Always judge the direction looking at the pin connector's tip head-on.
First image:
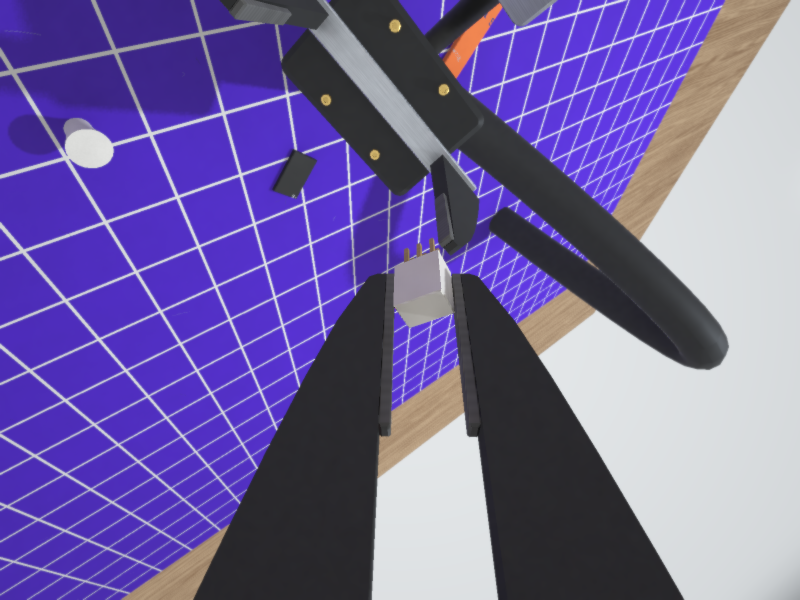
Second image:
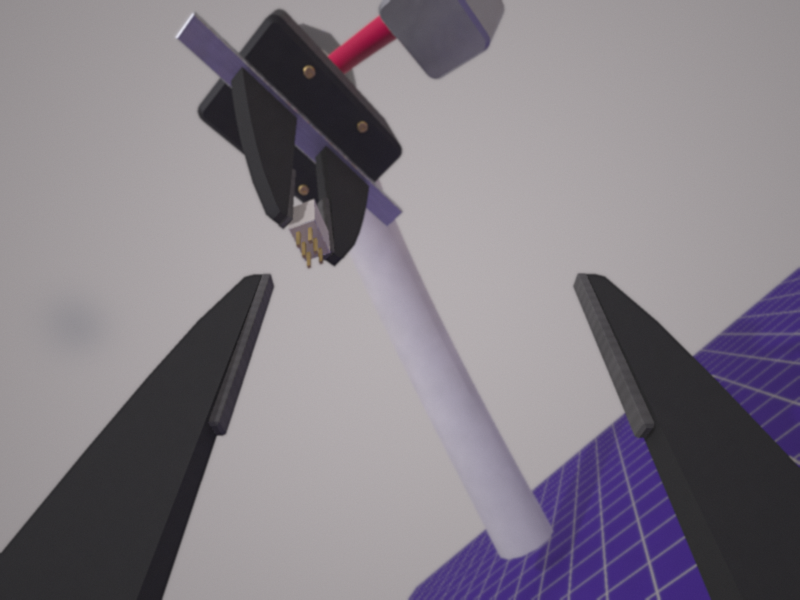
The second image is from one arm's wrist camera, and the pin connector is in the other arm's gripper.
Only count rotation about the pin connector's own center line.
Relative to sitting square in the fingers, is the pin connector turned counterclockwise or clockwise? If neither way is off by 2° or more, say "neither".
Clockwise
